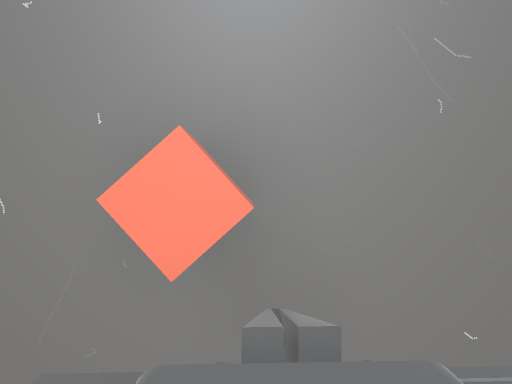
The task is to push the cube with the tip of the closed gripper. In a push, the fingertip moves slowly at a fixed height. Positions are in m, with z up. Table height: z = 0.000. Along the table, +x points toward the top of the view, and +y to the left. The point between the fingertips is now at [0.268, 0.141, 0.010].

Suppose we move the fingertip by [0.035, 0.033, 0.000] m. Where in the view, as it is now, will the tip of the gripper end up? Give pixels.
[192, 236]

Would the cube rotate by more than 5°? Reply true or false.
true
